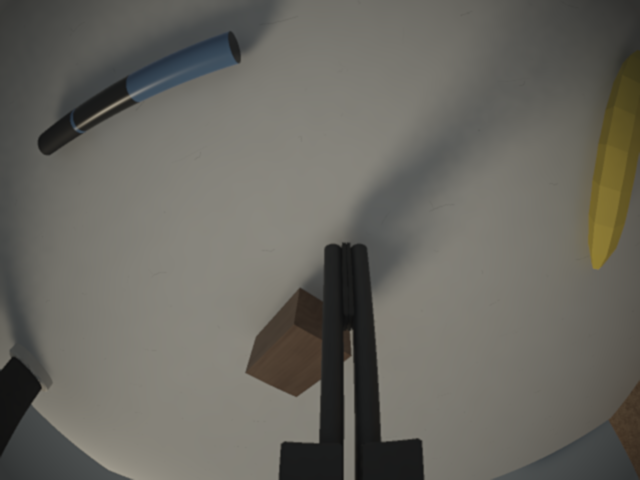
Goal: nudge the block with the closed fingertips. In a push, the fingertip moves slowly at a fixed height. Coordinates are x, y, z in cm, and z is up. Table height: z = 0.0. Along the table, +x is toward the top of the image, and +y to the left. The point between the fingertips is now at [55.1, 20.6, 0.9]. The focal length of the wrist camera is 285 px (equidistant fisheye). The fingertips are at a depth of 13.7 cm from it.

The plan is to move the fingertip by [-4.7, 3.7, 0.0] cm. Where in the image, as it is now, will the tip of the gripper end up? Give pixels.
[277, 322]

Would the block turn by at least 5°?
Yes
